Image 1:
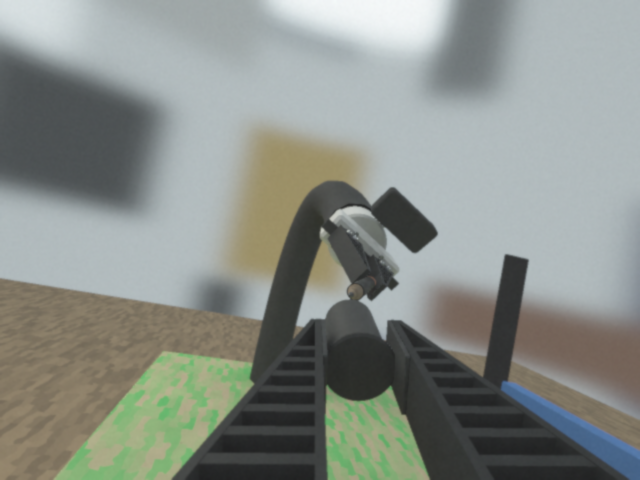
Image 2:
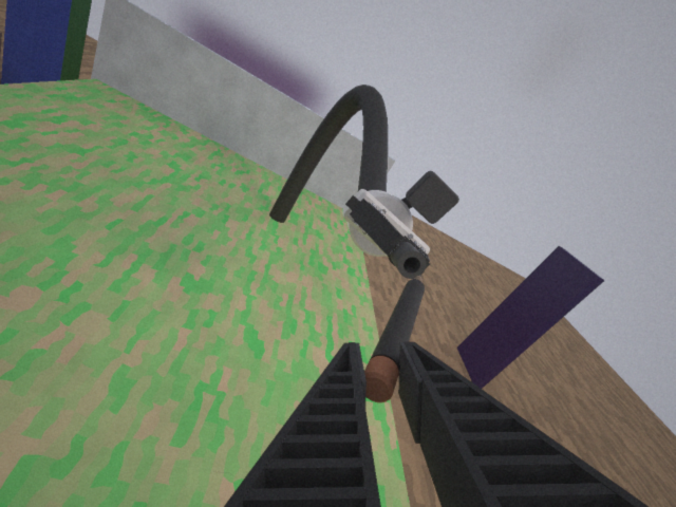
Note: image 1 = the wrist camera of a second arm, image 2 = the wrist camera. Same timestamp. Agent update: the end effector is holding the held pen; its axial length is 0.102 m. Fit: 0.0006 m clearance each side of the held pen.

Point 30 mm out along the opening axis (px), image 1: [342, 293]
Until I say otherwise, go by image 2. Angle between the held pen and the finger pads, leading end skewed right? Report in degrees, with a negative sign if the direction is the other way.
+20.8
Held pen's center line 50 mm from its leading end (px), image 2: [405, 311]
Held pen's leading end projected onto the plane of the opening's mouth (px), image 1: [356, 321]
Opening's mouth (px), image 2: [412, 265]
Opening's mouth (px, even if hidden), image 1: [349, 322]
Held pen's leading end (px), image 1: [349, 296]
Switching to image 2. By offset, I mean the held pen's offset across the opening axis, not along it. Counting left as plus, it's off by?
2 mm
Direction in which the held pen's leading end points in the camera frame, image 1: [-0.25, -0.07, -0.97]
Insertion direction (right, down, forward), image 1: [0.01, 0.18, -0.98]
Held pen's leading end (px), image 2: [420, 275]
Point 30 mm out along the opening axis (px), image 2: [424, 280]
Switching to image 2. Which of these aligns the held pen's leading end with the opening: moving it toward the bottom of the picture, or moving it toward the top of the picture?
Down
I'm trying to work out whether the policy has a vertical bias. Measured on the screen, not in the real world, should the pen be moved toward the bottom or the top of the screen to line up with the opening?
Bottom
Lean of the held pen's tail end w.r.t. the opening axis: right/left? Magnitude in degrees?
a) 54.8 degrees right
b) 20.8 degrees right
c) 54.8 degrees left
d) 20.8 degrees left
d
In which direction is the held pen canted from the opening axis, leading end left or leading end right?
Right
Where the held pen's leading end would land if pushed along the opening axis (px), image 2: [409, 261]
